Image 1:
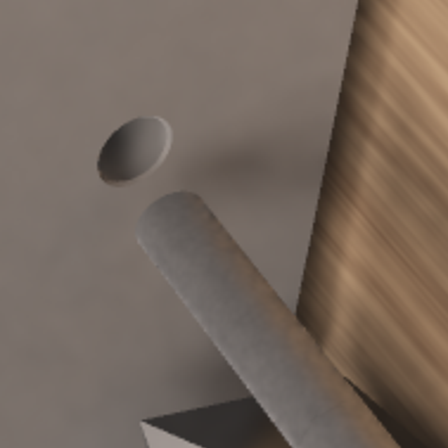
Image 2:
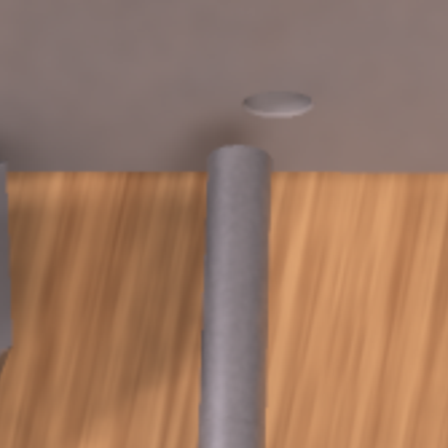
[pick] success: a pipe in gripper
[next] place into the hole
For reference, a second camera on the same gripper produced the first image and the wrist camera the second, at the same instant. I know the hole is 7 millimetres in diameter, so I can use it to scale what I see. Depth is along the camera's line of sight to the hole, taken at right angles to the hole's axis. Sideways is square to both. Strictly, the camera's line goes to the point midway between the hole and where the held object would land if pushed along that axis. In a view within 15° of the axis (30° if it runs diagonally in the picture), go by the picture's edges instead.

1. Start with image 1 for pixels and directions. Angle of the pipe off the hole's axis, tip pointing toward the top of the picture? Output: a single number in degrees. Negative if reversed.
7
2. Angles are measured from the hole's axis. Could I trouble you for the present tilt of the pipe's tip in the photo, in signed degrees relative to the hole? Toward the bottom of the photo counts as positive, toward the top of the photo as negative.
-7°
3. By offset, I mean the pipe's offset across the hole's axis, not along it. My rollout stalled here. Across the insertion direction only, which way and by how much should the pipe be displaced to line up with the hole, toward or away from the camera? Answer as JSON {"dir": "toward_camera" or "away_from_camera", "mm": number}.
{"dir": "toward_camera", "mm": 3.2}
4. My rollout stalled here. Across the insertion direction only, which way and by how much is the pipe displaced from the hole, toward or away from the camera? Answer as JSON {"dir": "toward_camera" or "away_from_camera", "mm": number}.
{"dir": "away_from_camera", "mm": 3.2}
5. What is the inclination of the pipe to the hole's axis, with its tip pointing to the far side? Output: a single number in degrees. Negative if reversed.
4
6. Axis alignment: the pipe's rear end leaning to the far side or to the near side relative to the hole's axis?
near side
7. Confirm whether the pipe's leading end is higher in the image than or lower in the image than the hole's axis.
lower
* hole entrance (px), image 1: (135, 151)
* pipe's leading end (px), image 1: (170, 220)
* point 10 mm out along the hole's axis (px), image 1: (201, 211)
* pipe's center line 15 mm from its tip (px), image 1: (251, 325)
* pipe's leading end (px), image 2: (239, 159)
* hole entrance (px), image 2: (277, 104)
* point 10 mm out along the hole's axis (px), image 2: (277, 197)
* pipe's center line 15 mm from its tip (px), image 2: (235, 294)
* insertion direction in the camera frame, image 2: [0.01, -0.99, 0.11]
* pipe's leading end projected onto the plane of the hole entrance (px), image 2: (240, 105)
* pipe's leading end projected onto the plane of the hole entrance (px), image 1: (132, 185)
